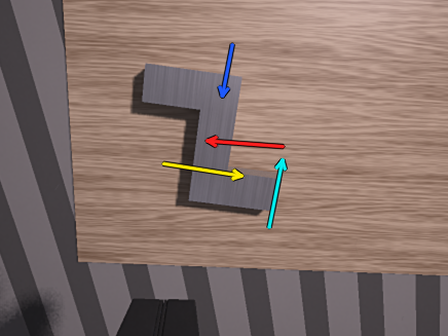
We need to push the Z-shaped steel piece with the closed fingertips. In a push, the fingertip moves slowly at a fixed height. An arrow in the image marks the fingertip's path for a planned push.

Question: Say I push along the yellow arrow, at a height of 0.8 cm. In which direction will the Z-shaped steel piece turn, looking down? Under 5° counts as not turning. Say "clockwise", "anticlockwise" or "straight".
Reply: anticlockwise
